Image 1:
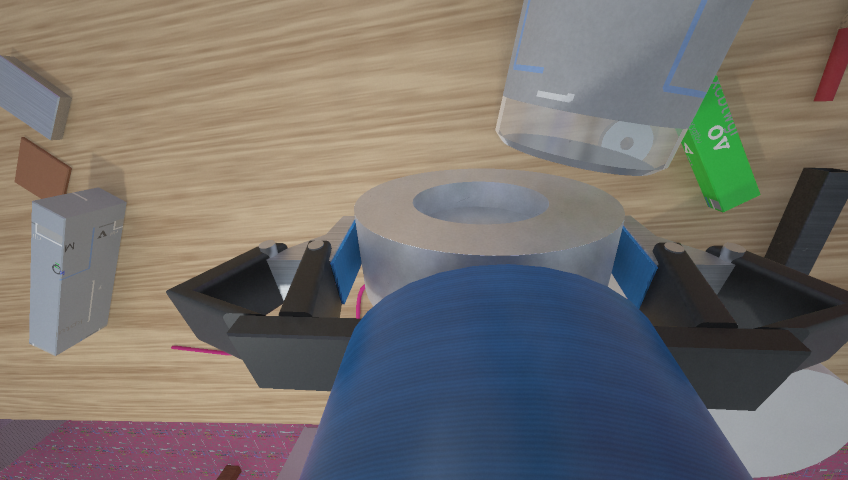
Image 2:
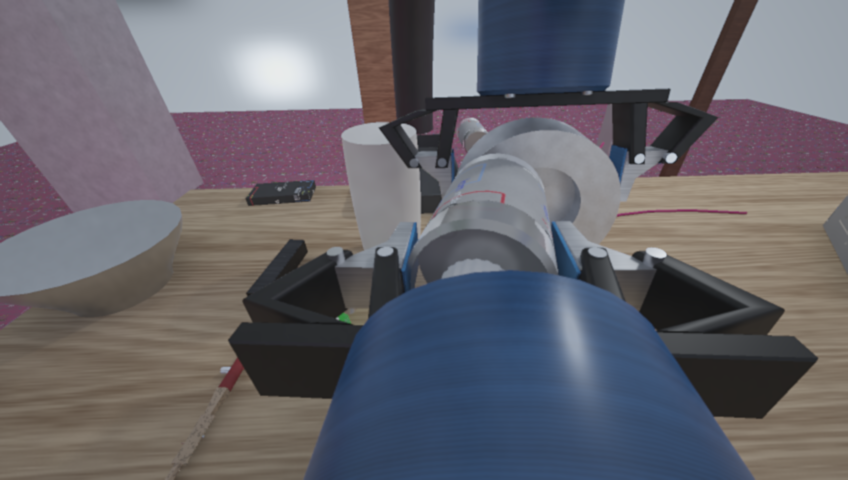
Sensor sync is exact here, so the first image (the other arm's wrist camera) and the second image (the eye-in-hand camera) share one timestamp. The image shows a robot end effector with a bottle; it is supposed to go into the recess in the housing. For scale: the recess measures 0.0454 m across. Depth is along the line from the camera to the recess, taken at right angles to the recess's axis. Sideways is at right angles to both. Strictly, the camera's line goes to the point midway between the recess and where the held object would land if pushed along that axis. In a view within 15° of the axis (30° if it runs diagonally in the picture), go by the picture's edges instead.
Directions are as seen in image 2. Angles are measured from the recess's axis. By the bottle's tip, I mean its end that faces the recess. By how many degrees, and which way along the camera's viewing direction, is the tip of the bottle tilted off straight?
7° away from the camera
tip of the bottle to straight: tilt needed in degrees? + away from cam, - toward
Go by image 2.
-7°
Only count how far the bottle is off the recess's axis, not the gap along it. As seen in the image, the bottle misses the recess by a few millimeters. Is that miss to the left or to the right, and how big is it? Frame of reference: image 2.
To the left, 17.0 mm
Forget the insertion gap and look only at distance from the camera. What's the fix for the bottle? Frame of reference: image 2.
Move it away from the camera.
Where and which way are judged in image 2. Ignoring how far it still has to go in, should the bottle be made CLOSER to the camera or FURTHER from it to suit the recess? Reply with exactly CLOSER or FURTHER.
FURTHER
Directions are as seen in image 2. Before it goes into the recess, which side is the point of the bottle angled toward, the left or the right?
It's angled toward the right.
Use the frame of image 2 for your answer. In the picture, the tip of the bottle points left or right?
right
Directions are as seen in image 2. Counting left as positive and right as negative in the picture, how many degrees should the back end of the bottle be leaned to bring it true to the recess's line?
-8°
